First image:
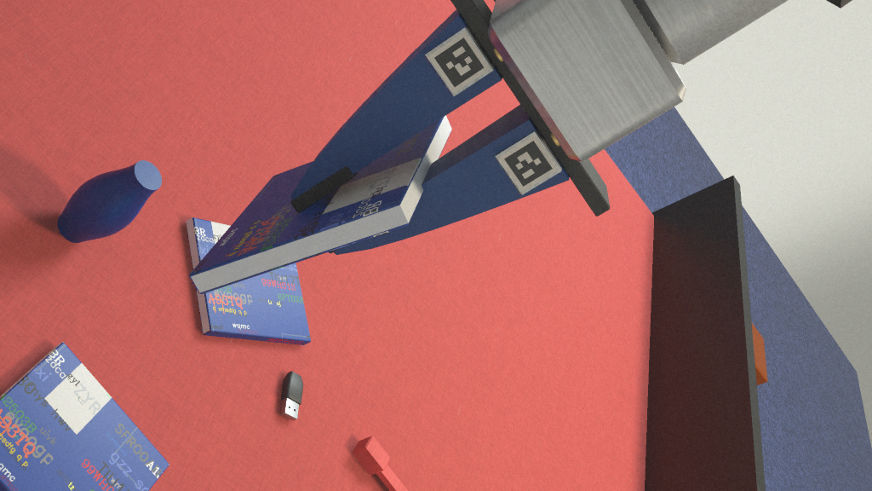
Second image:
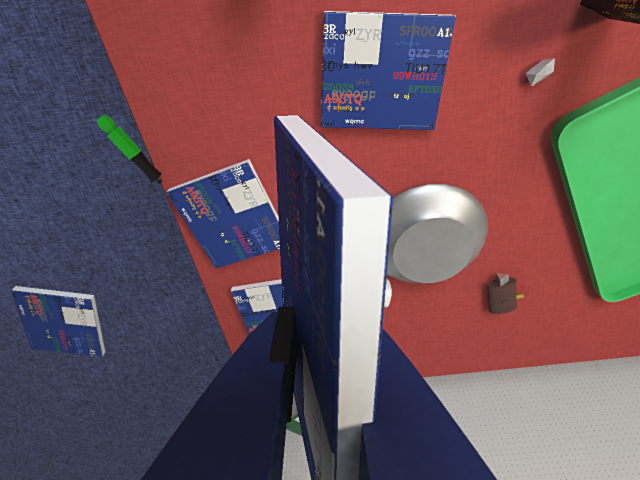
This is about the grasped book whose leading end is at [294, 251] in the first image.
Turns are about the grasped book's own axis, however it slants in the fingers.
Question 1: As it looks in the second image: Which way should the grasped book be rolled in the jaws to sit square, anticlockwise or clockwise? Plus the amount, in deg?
clockwise, 12°

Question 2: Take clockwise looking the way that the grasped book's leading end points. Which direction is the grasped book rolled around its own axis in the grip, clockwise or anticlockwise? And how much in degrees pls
anticlockwise, 12°

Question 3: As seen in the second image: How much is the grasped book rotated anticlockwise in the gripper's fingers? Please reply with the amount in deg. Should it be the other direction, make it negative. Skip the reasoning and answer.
12
